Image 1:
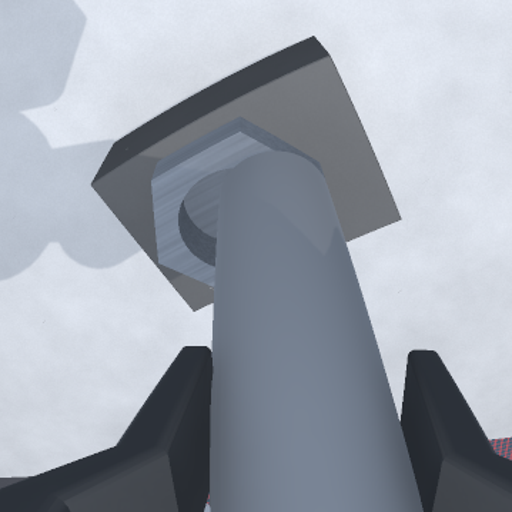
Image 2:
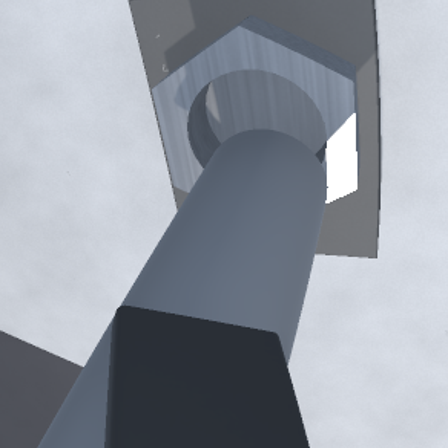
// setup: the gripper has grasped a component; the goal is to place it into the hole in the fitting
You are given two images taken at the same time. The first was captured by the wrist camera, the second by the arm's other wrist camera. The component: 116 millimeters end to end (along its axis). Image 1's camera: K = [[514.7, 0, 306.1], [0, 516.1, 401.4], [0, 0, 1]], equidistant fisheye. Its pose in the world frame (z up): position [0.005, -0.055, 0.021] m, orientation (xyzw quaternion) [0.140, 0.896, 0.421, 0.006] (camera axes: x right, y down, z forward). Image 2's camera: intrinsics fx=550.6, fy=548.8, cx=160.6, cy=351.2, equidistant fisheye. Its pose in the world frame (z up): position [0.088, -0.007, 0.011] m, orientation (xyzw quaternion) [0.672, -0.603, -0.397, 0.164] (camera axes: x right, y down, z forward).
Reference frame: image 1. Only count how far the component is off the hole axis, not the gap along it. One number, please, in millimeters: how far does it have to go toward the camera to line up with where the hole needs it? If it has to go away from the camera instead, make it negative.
-7.1 mm
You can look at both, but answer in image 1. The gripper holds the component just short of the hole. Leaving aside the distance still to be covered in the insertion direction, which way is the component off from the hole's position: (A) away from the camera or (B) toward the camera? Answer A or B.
B
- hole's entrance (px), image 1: (237,221)
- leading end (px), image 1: (274,201)
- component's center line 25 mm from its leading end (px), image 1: (280,246)
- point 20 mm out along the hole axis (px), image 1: (238,258)
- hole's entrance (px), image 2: (255,136)
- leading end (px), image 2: (266,185)
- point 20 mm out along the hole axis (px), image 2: (237,172)
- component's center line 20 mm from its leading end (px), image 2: (250,226)
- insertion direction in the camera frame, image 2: [0.34, -0.70, 0.63]
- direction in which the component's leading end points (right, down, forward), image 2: [0.34, -0.70, 0.63]
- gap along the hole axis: 1.9 mm
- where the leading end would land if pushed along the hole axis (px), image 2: (268,181)
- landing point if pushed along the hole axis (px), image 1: (273,198)
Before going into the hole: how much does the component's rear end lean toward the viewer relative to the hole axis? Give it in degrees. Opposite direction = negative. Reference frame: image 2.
0
